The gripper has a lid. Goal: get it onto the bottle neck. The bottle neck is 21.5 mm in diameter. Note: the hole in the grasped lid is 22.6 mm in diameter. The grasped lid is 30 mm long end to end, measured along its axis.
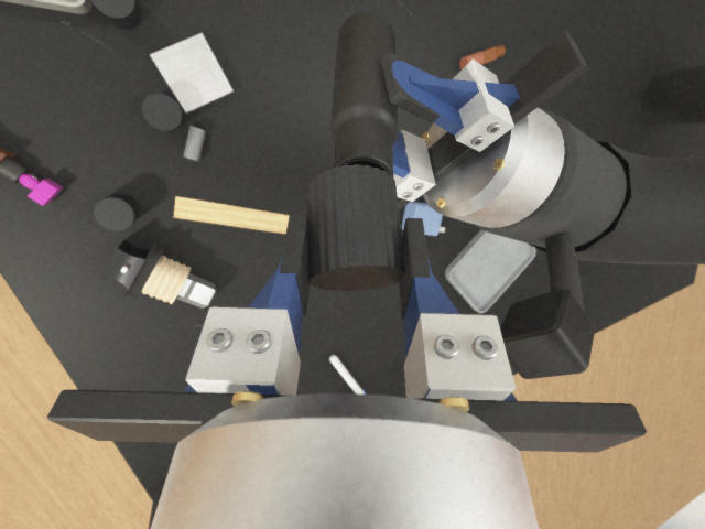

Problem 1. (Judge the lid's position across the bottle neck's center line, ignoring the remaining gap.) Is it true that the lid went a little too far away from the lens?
No

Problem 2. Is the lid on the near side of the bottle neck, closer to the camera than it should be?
Yes

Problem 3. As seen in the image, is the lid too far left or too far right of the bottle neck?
Too far left

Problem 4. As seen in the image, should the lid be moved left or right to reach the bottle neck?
Right

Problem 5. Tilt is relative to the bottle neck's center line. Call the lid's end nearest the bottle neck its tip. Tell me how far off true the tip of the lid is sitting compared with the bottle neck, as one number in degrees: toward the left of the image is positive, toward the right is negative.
5°

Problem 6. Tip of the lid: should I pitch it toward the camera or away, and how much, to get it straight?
Away, 9°
